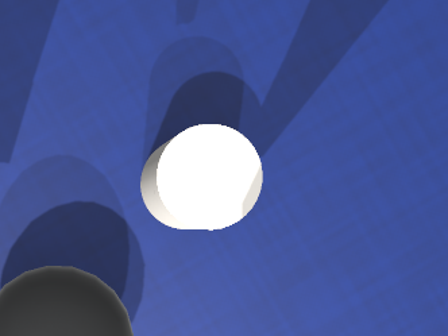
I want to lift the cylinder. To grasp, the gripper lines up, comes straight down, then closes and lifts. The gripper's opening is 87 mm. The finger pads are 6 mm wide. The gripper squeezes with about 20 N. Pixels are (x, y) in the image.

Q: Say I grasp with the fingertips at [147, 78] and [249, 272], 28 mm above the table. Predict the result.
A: It's held firmly, and lifts cleanly.
